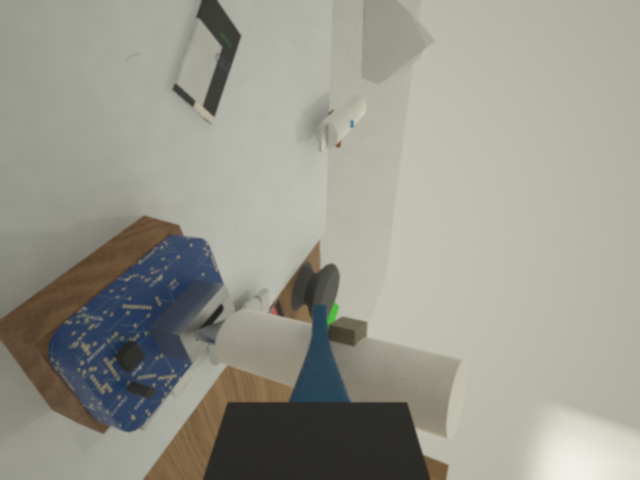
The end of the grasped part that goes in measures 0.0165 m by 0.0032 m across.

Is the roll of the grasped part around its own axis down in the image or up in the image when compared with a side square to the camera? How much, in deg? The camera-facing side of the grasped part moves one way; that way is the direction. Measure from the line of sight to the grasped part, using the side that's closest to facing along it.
28° down
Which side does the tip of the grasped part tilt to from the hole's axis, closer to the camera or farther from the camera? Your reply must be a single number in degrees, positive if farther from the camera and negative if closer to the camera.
+6
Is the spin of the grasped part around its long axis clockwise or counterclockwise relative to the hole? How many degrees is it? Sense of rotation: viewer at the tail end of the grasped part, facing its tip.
27° clockwise
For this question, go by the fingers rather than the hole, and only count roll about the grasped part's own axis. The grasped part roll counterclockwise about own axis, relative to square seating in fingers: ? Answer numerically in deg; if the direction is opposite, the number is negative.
-8
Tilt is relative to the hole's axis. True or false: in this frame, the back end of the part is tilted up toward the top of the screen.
False
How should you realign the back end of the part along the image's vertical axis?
Tilt it up
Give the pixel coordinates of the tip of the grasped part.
(211, 328)
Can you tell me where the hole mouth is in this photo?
(210, 321)
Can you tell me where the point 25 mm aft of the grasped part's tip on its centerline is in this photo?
(268, 344)
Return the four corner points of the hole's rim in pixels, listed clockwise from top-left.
(221, 302), (224, 309), (197, 343), (193, 335)
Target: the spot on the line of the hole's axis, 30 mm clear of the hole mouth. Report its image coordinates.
(282, 337)
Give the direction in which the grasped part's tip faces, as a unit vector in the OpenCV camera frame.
[-0.86, -0.10, 0.50]
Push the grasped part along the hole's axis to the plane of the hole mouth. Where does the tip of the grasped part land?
(205, 327)
